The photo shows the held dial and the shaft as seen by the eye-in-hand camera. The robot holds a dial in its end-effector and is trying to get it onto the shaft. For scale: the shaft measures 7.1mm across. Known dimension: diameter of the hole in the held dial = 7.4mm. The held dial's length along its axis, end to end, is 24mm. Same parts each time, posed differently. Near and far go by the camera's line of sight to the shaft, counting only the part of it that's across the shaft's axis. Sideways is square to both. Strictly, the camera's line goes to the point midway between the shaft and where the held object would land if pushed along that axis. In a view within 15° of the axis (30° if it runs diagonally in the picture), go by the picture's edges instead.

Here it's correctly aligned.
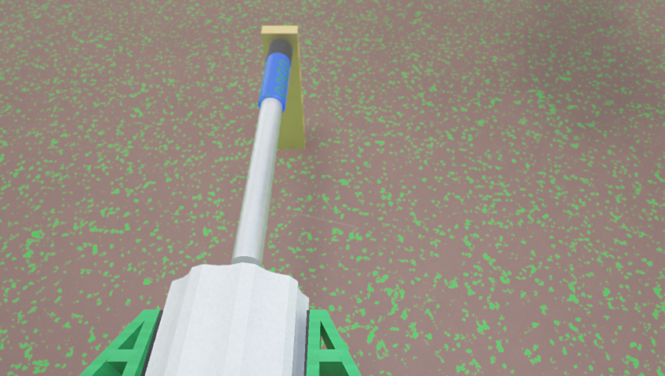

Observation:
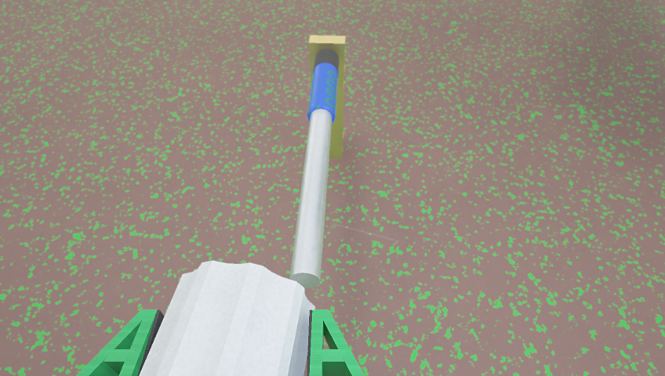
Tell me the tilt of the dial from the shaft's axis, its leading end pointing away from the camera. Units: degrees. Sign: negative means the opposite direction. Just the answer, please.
0
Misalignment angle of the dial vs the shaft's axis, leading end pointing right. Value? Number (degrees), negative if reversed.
5
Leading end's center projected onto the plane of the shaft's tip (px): x=252, y=276

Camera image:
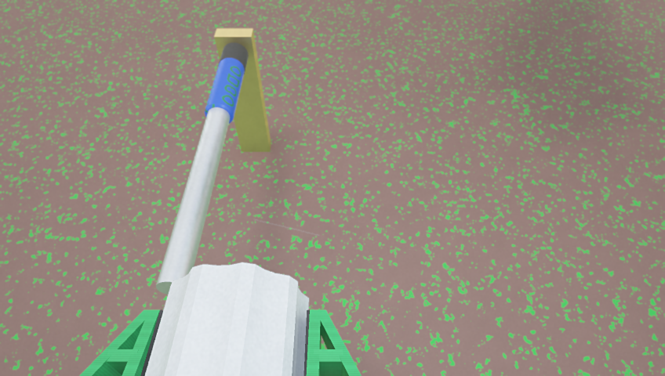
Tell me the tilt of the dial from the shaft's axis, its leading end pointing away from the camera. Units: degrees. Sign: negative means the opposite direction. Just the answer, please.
2
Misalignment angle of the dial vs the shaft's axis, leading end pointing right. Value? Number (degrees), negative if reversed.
1
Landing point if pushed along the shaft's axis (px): x=242, y=285

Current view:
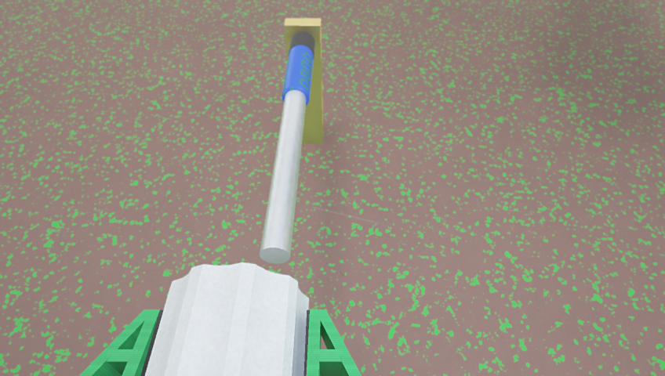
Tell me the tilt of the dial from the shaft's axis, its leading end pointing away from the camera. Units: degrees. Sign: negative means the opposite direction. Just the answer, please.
1
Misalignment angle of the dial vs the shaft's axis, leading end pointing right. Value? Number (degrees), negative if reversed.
-1
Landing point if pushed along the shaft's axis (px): x=247, y=259

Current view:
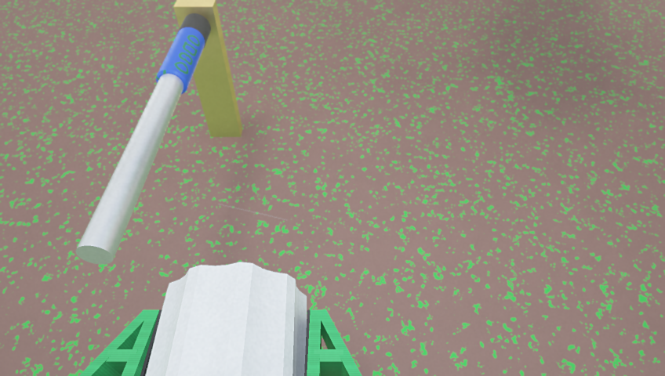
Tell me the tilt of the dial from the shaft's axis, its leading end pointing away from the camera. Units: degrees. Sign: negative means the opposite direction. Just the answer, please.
1
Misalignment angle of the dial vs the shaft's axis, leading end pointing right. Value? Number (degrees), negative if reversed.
-2
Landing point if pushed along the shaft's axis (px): x=240, y=285

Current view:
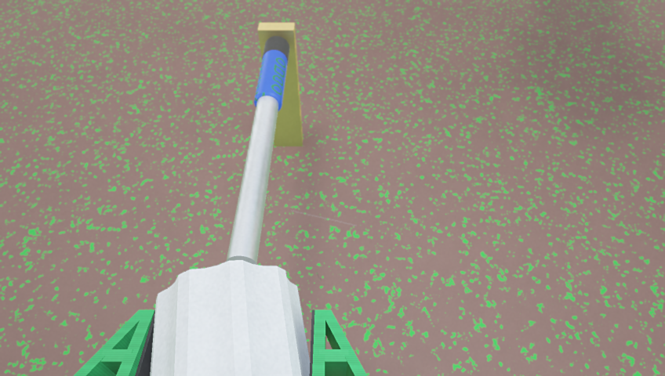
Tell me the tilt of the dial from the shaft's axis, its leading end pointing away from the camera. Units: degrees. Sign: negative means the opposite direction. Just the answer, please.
4
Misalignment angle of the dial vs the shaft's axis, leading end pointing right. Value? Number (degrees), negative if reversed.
-11
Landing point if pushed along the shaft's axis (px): x=235, y=264

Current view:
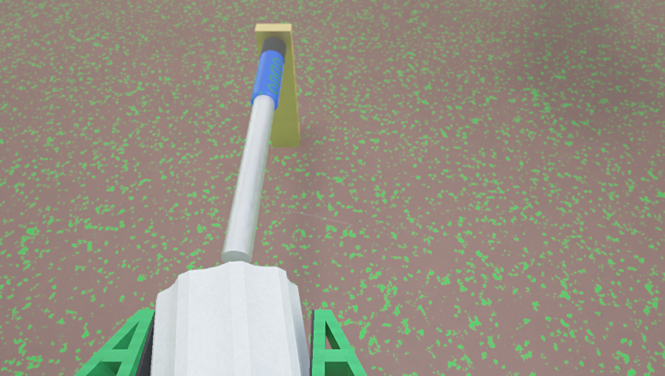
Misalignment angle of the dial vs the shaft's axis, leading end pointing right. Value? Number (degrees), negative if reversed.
-11
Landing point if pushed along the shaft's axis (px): x=236, y=258

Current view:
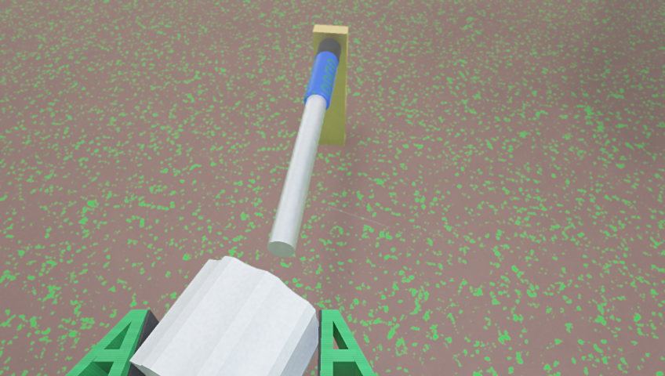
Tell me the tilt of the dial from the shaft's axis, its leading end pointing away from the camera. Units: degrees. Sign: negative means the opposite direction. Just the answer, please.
-6
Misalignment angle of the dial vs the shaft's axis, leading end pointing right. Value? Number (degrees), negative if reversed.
19
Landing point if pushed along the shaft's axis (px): x=279, y=241
